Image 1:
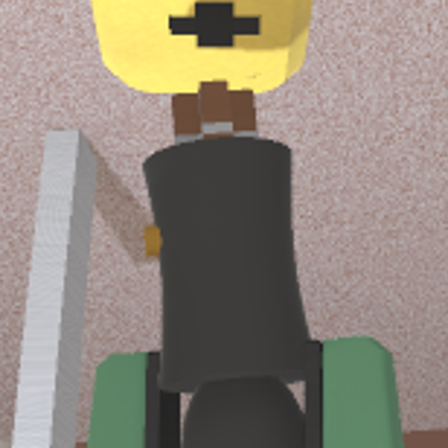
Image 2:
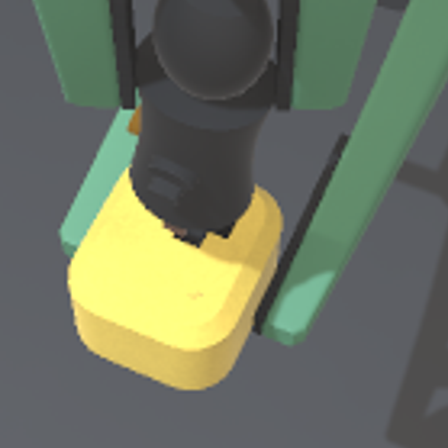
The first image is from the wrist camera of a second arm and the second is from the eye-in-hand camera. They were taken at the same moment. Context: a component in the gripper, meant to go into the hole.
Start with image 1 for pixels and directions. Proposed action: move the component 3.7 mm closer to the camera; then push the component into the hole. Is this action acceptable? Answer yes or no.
No. Swing the component's tail end 5 degrees left and 3 degrees closer to the camera, pivoting on its tip. Then make that move, and push it straight in.
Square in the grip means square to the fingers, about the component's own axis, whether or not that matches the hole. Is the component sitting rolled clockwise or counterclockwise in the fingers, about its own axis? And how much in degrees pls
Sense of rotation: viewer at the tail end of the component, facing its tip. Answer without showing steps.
clockwise, 25 degrees
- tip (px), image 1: (211, 96)
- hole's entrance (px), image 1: (214, 25)
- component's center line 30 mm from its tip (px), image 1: (238, 368)
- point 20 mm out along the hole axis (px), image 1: (213, 195)
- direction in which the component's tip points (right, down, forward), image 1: [-0.09, -0.88, 0.47]
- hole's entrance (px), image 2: (200, 214)
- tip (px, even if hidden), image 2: (187, 207)
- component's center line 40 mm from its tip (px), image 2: (213, 25)
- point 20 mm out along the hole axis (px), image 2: (202, 129)
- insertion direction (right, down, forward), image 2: [0.00, 0.55, 0.84]
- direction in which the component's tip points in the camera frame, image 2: [-0.07, 0.48, 0.88]
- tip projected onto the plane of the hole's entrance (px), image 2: (187, 234)
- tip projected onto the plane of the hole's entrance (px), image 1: (212, 41)
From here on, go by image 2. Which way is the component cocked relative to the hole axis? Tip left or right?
left
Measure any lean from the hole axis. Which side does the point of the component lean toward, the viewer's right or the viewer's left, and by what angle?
The viewer's left, 4°
